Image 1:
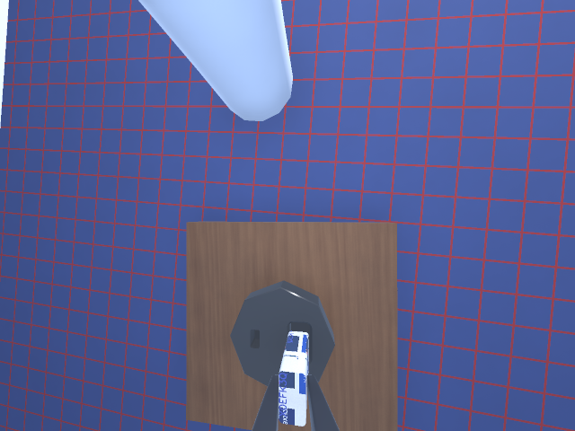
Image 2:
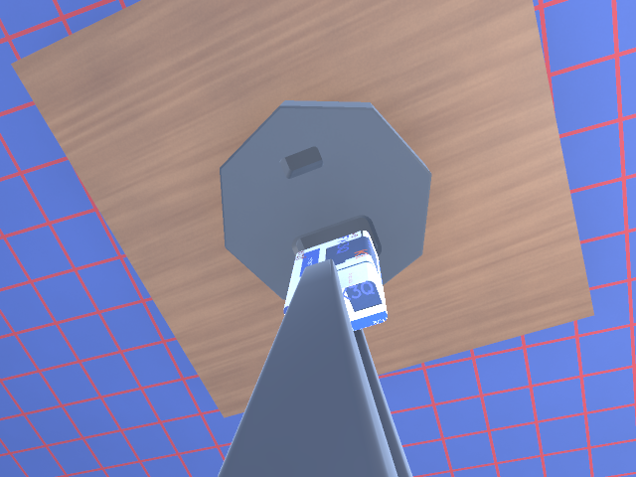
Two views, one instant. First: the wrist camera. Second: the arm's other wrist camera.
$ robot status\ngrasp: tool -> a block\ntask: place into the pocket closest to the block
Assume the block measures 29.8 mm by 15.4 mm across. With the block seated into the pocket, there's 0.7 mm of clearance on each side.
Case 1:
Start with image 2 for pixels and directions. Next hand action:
It's lined up and straight, so guide it straight in.

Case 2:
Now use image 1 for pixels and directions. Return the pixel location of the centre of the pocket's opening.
(299, 343)

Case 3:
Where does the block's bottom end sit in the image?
(298, 351)

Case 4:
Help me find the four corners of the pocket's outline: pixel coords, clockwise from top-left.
(289, 323), (309, 324), (309, 363), (289, 361)

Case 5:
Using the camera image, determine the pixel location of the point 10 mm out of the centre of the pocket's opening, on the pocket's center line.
(298, 351)

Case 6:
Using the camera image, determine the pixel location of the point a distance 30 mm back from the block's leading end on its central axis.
(294, 384)

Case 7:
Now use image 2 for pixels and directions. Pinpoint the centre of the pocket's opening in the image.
(336, 247)

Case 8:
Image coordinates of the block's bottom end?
(337, 258)

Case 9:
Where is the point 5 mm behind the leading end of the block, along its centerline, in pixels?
(337, 264)

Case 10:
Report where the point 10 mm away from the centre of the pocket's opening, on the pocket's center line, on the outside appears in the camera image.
(336, 258)

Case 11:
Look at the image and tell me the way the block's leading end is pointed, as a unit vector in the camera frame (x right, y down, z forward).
[0.05, -0.39, 0.92]

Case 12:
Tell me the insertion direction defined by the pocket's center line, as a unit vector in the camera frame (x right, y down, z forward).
[0.05, -0.39, 0.92]

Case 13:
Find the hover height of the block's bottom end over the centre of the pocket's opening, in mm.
10 mm

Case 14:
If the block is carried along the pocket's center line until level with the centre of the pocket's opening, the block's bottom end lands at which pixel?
(337, 247)

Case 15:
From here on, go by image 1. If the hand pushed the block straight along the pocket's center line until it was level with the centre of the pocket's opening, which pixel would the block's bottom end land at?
(299, 342)
